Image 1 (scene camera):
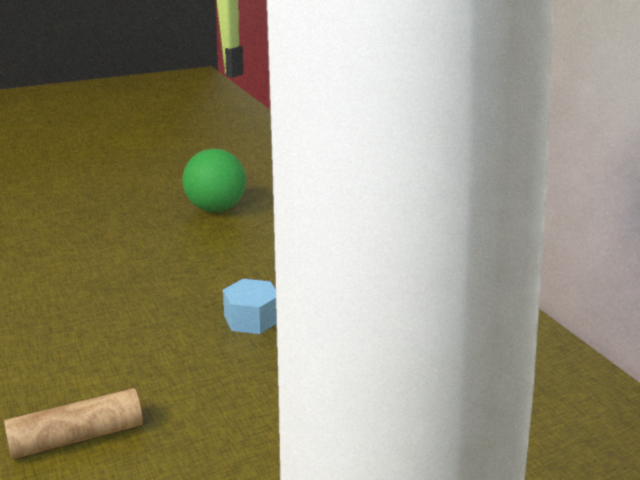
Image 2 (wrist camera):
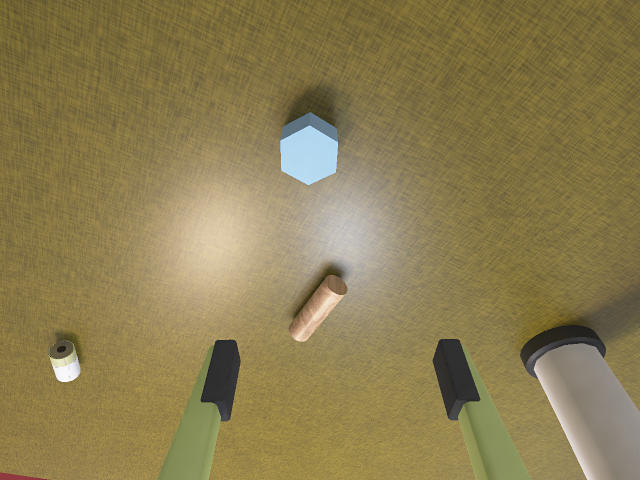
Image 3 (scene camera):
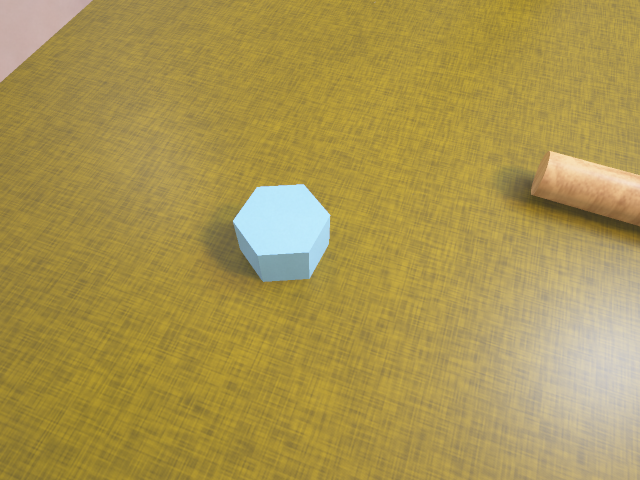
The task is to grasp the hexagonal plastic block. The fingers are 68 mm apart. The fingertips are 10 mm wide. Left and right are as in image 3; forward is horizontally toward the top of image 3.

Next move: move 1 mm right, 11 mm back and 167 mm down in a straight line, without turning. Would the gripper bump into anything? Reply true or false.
false
